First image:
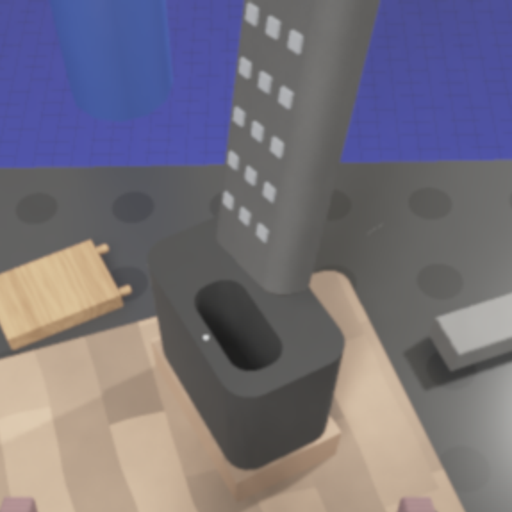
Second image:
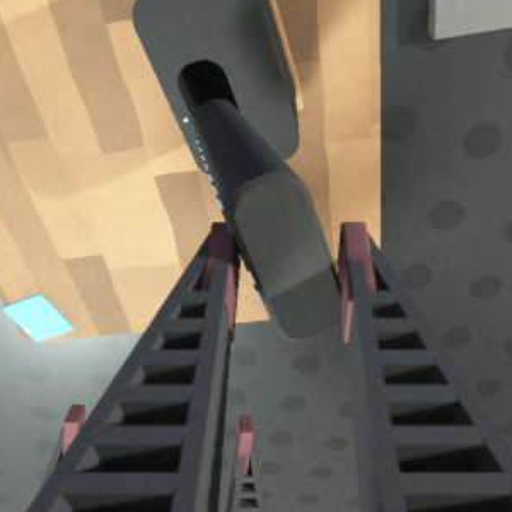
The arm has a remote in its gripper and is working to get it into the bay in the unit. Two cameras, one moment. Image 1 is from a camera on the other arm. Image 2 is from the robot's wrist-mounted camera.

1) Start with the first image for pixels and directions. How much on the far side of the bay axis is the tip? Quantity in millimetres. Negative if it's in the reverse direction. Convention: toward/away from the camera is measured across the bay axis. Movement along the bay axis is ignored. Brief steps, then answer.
The first image: tip at (261, 263), bay at (237, 324)
The second image: tip at (227, 151), bay at (214, 111)
Let g be the gap along the axis, d the offset away from the first image's camera, and s the offset to the right in the first image
s ≈ 8.3 mm
In the first image it looks 19.4 mm out along the axis: 0.65 g + 0.76 d - 0.02 s = 19.4
In the second image it looks 14.1 mm out along the axis: 0.41 g - 0.91 d - 0.05 s = 14.1
Solving: g = 31.9 mm, d = -1.6 mm
So: -1.6
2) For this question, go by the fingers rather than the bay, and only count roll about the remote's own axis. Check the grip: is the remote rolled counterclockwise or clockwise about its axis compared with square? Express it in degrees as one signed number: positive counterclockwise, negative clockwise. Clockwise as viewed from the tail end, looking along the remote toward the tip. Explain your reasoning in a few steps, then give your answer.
Across its tip, its midline runs from (241, 267) to (280, 259)
Square in the fingers, that would run from (238, 262) to (282, 263)
So it's rolled about 19° counterclockwise
So: 19
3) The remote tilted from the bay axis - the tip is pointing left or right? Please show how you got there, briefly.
Tip at (261, 263)
50 mm back along its center line: (291, 93)
If it were straight, that would be at (265, 120)
The difference has a component of 26.5 px right
At about 3.66 px/mm, that's 26.5 / 3.66 = 7.2 mm
Its tail end leans asin(7.2 / 50) = 8° that way, so its tip points left
So: Left
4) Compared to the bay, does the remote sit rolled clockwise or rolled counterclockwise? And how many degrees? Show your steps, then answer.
Across its tip, its midline runs from (241, 267) to (280, 259)
Matched to the bay, that would run from (241, 266) to (280, 260)
So it's rolled about 1° counterclockwise
So: 1 deg counterclockwise
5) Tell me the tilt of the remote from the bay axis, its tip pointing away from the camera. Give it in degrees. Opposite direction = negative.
-17
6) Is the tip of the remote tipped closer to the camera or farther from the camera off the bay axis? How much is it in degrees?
17 deg closer
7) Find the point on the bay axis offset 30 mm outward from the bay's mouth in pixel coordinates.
(236, 264)
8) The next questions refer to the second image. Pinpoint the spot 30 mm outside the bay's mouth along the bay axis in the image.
(208, 141)
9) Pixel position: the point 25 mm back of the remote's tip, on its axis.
(236, 166)
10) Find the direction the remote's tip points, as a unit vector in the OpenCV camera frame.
[-0.23, -0.41, 0.89]
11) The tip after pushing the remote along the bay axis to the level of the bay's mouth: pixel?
(232, 118)
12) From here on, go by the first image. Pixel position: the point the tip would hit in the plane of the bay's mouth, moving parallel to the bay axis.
(258, 327)
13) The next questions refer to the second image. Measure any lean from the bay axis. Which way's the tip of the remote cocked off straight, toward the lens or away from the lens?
Away
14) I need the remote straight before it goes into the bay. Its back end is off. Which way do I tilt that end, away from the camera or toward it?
Away from the camera.
